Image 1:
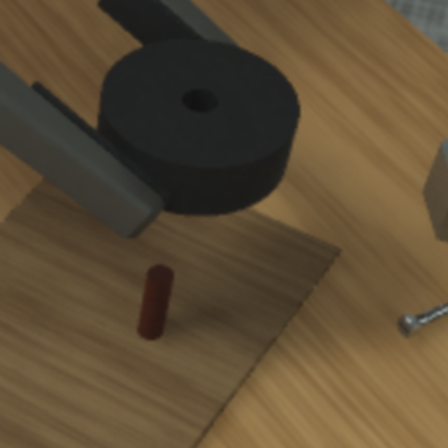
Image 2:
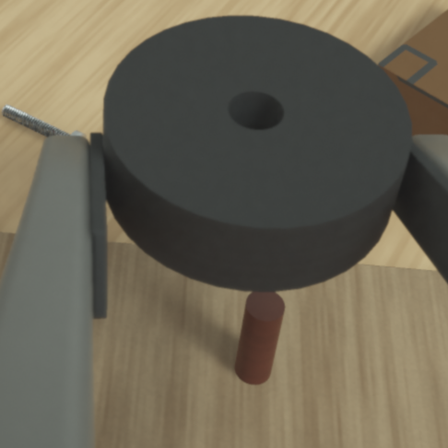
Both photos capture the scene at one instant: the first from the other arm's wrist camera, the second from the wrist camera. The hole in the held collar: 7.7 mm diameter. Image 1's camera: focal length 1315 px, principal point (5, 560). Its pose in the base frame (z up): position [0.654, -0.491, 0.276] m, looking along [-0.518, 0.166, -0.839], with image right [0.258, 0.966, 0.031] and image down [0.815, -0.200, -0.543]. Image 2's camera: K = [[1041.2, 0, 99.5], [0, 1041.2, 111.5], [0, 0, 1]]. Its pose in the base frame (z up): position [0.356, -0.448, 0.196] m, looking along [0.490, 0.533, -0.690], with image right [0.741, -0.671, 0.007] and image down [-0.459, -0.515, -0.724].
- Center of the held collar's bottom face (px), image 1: (190, 150)
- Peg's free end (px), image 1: (160, 274)
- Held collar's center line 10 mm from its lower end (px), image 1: (197, 113)
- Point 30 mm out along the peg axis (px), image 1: (178, 174)
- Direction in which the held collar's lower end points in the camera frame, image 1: [-0.03, 0.54, 0.84]
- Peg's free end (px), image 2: (265, 304)
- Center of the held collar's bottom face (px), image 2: (245, 176)
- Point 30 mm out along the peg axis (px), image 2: (289, 183)
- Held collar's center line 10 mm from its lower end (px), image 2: (253, 127)
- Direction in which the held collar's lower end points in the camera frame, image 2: [-0.01, 0.72, 0.69]
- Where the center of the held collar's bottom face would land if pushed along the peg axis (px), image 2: (226, 305)
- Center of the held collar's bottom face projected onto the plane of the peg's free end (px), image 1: (170, 257)

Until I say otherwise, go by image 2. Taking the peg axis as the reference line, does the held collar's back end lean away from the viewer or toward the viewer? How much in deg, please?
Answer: 0°

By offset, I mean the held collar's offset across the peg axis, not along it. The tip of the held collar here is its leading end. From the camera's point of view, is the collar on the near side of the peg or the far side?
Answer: The near side.

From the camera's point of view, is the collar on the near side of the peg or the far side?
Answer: The near side.

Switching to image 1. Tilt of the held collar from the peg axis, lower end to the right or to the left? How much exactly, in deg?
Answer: 0°
